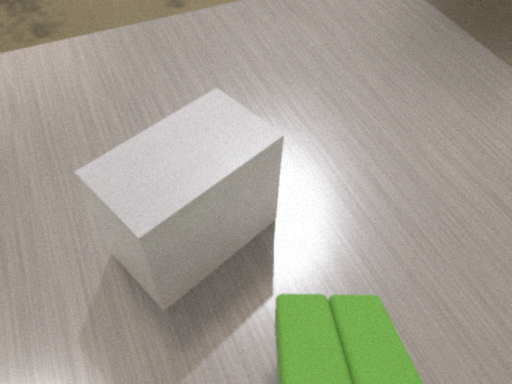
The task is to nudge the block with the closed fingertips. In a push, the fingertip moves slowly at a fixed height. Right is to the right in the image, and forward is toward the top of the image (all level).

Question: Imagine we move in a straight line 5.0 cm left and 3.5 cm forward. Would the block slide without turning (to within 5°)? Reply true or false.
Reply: false
